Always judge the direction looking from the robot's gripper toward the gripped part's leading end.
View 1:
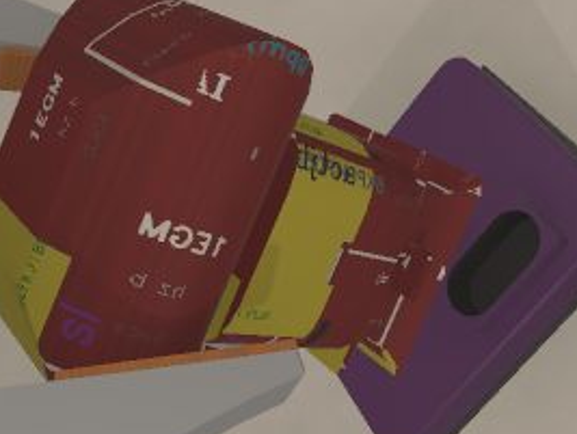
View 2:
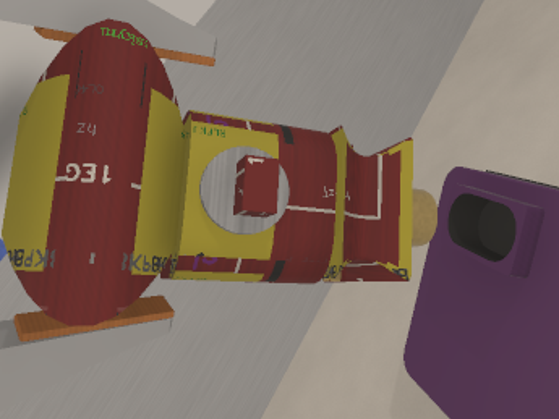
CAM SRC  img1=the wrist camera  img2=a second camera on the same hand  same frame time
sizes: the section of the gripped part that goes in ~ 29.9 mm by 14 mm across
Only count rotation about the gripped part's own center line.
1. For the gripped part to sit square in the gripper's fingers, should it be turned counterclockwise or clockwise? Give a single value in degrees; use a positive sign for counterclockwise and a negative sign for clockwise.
-29
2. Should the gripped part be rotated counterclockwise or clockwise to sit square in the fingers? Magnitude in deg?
Clockwise, 29°
